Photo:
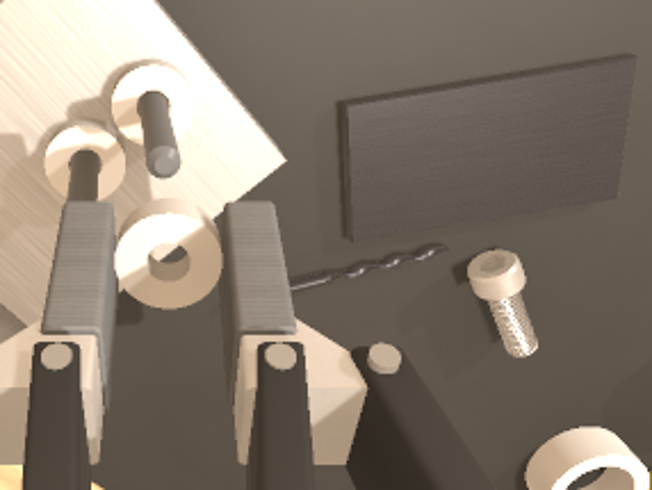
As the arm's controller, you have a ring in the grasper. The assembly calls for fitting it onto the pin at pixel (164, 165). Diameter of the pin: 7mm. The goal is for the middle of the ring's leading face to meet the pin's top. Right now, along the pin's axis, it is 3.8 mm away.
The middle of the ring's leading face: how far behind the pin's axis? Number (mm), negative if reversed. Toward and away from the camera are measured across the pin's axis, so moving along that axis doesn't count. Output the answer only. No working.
15.5
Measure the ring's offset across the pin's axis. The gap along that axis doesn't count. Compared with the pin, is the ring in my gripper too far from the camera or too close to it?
It's too far from the camera.
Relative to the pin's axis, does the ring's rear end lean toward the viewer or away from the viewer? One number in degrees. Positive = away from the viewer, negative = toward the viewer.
-1
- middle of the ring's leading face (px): (168, 244)
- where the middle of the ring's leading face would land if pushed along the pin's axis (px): (167, 236)
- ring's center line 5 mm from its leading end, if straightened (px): (170, 256)
